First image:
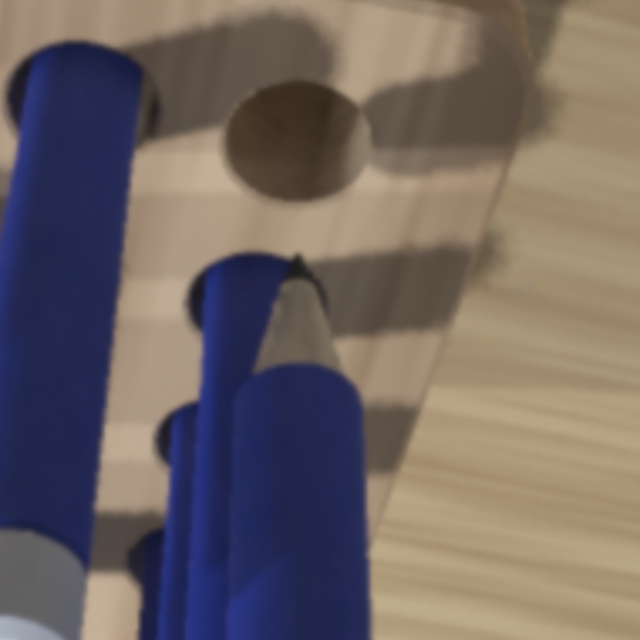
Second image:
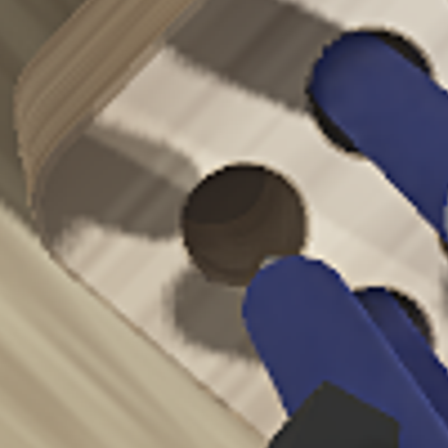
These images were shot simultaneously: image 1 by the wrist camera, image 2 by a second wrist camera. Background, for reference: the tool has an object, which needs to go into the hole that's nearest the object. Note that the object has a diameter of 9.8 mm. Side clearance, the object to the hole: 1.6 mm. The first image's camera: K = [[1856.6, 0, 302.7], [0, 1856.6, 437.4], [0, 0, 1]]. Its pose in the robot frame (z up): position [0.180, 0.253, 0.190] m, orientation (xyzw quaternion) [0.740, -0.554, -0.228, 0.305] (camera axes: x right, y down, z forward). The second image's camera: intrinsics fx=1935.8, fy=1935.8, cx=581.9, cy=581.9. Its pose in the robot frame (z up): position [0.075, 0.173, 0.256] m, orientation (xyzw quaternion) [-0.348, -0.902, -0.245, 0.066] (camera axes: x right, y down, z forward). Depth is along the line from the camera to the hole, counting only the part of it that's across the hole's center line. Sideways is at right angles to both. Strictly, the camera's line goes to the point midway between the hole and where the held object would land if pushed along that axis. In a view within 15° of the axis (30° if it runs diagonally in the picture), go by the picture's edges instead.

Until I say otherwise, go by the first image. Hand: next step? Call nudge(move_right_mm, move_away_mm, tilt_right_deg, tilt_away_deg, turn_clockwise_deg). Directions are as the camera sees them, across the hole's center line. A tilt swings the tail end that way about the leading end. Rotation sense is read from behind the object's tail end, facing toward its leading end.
nudge(0.0, -0.4, 0, 0, 0)
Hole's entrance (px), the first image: (298, 146)
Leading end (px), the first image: (297, 257)
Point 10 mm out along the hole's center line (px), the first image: (297, 217)
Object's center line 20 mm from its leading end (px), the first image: (298, 428)
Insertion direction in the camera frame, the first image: [0.00, -0.70, 0.71]
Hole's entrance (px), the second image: (245, 227)
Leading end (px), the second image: (268, 260)
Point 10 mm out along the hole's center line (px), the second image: (259, 251)
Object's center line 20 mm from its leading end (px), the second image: (301, 315)
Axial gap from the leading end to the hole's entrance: 14.9 mm
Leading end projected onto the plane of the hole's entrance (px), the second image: (247, 224)
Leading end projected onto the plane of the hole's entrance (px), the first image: (298, 150)
